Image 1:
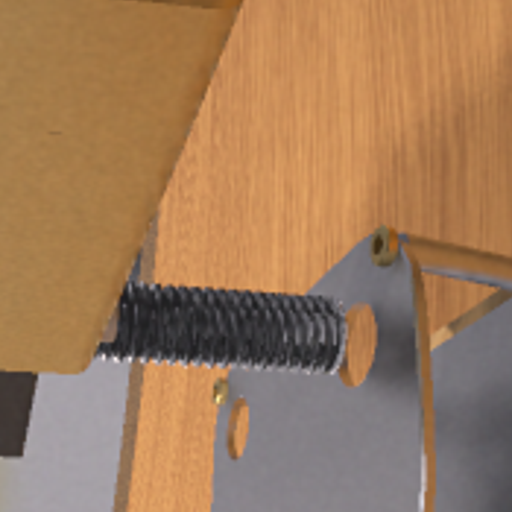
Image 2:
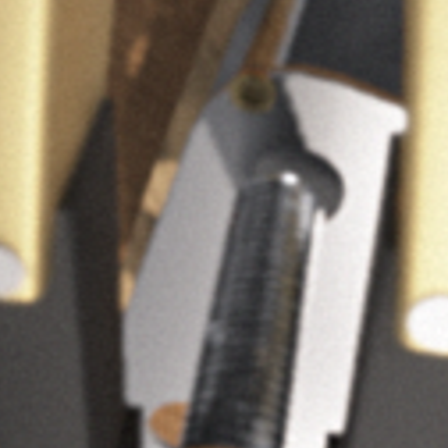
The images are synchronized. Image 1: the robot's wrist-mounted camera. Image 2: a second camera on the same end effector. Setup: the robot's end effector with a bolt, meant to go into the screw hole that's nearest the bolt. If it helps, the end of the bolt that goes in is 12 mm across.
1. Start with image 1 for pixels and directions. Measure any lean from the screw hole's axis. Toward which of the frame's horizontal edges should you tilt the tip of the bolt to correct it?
Toward the bottom edge
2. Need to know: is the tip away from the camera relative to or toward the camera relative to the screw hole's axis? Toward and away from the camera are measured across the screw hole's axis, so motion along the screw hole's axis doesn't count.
away
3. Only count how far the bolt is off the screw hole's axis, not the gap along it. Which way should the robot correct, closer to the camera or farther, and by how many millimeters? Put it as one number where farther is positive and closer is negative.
-3 mm
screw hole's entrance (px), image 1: (355, 344)
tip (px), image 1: (332, 336)
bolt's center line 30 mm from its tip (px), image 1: (138, 322)
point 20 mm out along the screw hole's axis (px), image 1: (231, 325)
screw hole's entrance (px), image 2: (298, 188)
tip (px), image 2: (277, 207)
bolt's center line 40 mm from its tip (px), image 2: (237, 426)
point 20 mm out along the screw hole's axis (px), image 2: (275, 275)
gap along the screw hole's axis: 3 mm
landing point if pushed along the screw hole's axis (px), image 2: (281, 195)
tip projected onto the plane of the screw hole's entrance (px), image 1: (348, 339)
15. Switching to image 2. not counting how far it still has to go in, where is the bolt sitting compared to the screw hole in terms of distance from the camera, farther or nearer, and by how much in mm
farther, 2 mm
